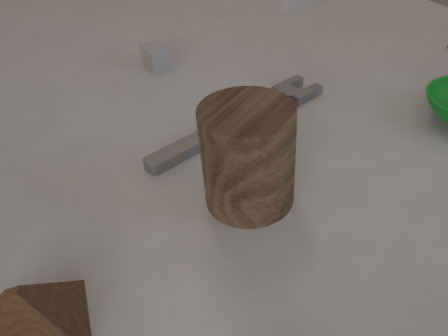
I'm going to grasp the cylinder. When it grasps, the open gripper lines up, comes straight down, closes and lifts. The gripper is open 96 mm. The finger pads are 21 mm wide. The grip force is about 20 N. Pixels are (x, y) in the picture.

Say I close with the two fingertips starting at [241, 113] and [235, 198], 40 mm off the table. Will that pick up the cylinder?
Yes
